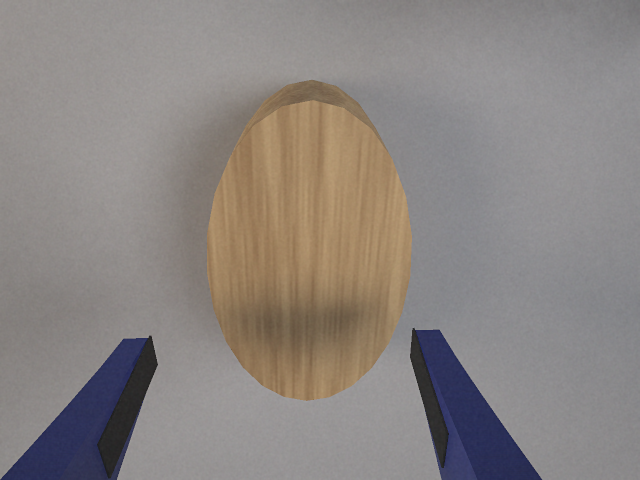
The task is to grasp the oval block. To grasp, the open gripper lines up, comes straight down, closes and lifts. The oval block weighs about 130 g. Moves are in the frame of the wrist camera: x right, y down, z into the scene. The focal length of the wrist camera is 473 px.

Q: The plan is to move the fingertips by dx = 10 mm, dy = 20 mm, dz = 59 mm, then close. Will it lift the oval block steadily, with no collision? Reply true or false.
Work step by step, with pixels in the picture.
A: Open fingertips: [228, 366] and [407, 360]
Their height above the table: 17 mm
Way in: clear.
The fingers overlap it by 21 mm from their tips.
They only catch its edge, so the first finger pushes it aside.
Answer: false

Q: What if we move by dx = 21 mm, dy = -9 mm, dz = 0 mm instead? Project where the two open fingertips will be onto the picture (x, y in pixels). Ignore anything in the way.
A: [228, 320] and [484, 312]

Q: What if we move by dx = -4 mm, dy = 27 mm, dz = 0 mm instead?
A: [140, 443] and [397, 435]
